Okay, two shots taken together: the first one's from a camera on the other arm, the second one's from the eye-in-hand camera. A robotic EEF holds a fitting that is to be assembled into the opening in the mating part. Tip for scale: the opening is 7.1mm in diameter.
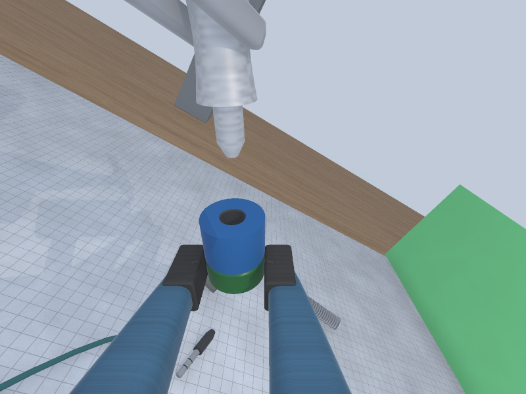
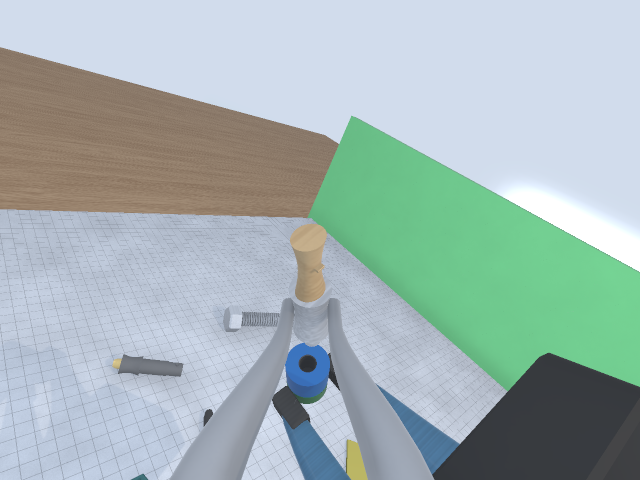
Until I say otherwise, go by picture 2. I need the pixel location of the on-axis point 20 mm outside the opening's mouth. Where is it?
[308, 342]
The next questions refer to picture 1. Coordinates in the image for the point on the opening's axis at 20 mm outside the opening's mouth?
[227, 152]
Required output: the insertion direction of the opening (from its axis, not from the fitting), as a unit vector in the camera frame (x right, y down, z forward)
[-0.01, 0.83, 0.56]
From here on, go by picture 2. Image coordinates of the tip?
[312, 342]
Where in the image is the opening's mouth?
[307, 363]
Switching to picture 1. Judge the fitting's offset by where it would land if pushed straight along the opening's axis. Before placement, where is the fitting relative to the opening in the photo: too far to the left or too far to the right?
It's too far to the right.
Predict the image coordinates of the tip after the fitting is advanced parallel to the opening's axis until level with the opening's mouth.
[236, 218]
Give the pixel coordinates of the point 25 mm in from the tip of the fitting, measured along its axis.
[221, 35]
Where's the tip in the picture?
[232, 155]
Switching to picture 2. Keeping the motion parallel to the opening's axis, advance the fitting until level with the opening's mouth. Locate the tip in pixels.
[311, 363]
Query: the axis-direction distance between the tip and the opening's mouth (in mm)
19.7 mm
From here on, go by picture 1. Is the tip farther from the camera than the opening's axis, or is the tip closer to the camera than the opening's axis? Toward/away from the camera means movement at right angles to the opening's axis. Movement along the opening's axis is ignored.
closer
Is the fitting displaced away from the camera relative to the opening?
No
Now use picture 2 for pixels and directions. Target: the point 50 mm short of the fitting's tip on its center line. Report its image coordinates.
[309, 262]
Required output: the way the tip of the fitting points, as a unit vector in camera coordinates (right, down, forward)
[0.00, 0.66, 0.75]
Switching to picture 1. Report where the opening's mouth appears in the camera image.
[232, 216]
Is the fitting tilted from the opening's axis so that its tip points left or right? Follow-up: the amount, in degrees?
right, 1°
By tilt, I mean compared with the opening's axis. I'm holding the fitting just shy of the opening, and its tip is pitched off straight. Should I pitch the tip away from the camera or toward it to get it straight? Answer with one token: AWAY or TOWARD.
AWAY
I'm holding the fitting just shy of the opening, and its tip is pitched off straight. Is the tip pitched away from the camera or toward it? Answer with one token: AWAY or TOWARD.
TOWARD
